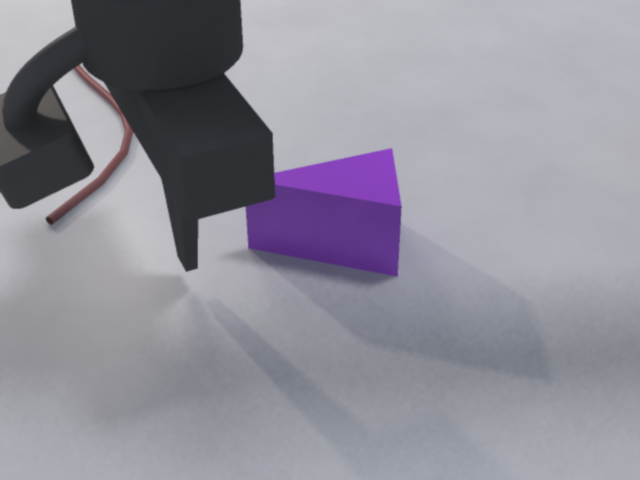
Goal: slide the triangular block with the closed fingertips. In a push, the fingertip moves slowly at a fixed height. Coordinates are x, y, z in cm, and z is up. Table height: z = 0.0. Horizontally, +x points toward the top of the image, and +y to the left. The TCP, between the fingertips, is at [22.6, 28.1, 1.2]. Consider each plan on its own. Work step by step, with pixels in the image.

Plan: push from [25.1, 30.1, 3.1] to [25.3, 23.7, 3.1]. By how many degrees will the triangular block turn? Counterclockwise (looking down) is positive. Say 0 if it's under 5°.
Center of mass: [345, 212]
Path: [149, 205] to [274, 202]
Looking along the push, its line passes 0.1 cm right of the center of mass.
That leaves almost no lever to turn it.
Answer: 0

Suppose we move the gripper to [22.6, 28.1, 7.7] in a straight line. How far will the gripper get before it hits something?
Path of the gripper's tip: [187, 264] to [175, 156]
Height above the table: 1.2 cm to 7.7 cm
Nothing is in the way.
Answer: All the way
